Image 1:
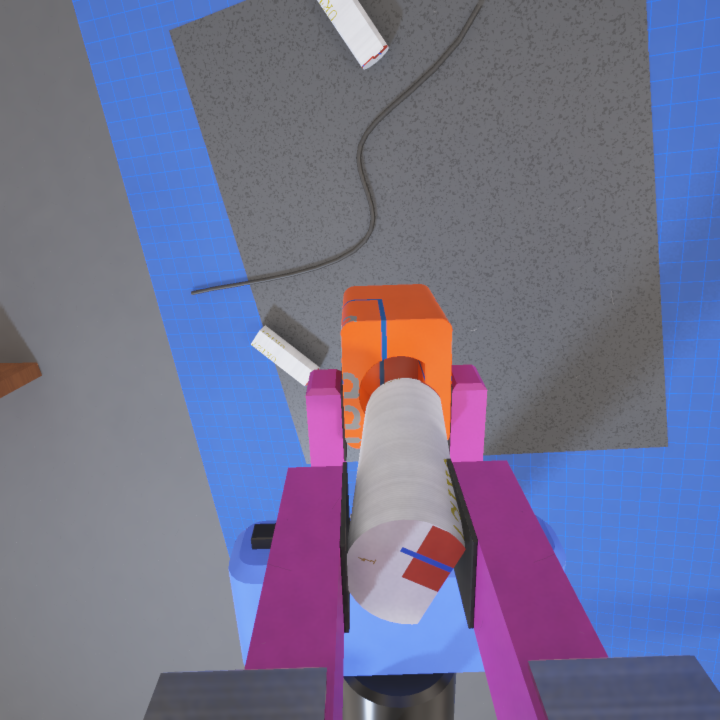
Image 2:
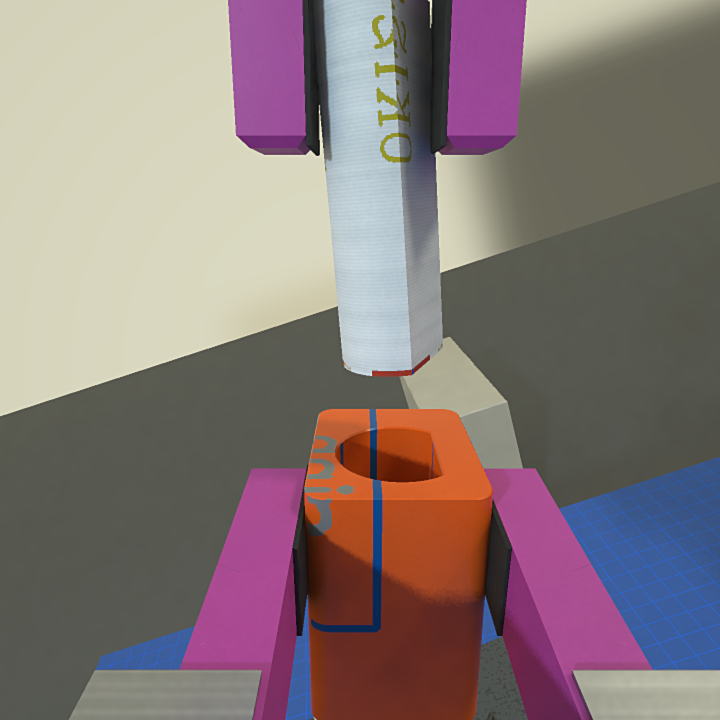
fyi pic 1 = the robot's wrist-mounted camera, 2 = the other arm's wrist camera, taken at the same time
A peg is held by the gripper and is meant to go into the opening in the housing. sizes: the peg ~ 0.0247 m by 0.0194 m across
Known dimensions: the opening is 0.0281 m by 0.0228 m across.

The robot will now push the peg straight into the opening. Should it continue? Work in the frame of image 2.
Not yet. Swing the peg's rear end 5 degrees to the right, pivoting on its leading end. Turn it 26 degrees anticlockwise, as seen from its rear end. Move the peg 2.2 mm toward the viewer. Then push it straight in.
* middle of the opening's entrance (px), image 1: [400, 394]
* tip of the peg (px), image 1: [405, 414]
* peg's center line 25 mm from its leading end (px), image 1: [405, 454]
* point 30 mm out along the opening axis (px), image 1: [407, 433]
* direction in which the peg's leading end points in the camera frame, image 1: [0.07, -0.34, 0.94]
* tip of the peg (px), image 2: [398, 359]
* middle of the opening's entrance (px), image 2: [397, 451]
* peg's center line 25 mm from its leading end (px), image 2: [391, 244]
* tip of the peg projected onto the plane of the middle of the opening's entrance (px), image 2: [396, 447]
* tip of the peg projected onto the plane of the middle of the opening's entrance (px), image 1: [399, 388]
